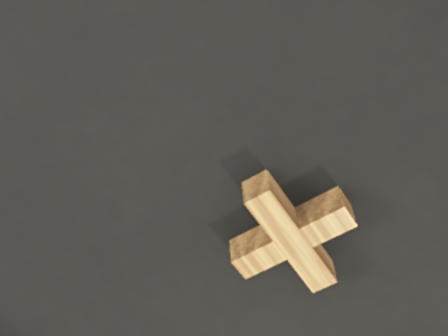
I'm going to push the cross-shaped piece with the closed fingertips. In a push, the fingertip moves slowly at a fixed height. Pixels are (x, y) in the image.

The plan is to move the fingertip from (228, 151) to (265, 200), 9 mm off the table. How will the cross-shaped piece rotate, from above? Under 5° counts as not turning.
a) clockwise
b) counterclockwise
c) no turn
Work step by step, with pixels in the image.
In the image, it goes mostly down.
The center of mass is at (290, 233).
The push's line passes through the center of mass.
Pushing down, through the center of mass, slides it with almost no turn.
Answer: c
